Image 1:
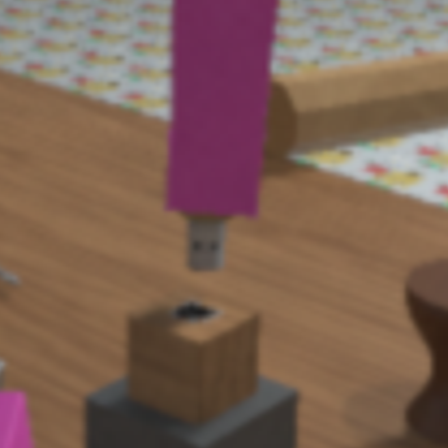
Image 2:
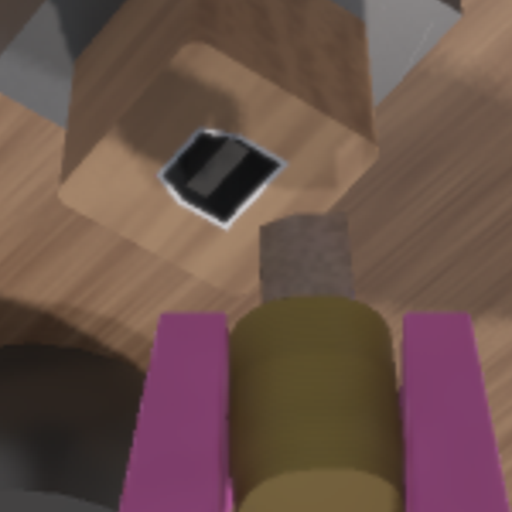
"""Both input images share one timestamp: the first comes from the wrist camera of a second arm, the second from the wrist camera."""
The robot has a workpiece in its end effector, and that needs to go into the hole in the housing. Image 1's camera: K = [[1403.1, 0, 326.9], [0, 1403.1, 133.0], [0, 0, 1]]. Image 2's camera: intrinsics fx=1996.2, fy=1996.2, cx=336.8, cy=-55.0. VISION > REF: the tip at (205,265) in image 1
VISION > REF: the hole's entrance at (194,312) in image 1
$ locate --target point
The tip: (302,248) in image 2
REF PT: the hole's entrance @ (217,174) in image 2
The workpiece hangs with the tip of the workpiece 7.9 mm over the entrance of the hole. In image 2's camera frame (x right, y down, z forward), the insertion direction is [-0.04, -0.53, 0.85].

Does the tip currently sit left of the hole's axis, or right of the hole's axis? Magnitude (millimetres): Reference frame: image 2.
right, 7.1 mm
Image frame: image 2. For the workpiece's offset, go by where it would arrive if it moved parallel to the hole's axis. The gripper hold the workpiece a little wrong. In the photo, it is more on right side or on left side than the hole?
Right side
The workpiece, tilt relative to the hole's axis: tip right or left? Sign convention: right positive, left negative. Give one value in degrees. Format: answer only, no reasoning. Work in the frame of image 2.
-1.2
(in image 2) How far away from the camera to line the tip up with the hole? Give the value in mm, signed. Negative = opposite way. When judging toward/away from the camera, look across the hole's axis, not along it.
-1.8
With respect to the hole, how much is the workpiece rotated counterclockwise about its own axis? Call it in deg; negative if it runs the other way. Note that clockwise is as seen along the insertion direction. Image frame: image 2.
37.4
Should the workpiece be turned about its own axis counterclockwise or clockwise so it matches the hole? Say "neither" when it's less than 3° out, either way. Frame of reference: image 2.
clockwise
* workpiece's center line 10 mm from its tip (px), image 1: (206,221)
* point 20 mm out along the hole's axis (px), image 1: (196,224)
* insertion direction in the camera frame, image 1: [-0.05, 0.95, 0.29]
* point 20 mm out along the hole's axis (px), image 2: (215,334)
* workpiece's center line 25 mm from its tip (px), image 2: (318,476)
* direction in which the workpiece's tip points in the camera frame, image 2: [-0.06, -0.54, 0.84]
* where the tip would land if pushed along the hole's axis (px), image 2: (300,188)
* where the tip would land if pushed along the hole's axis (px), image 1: (204,299)
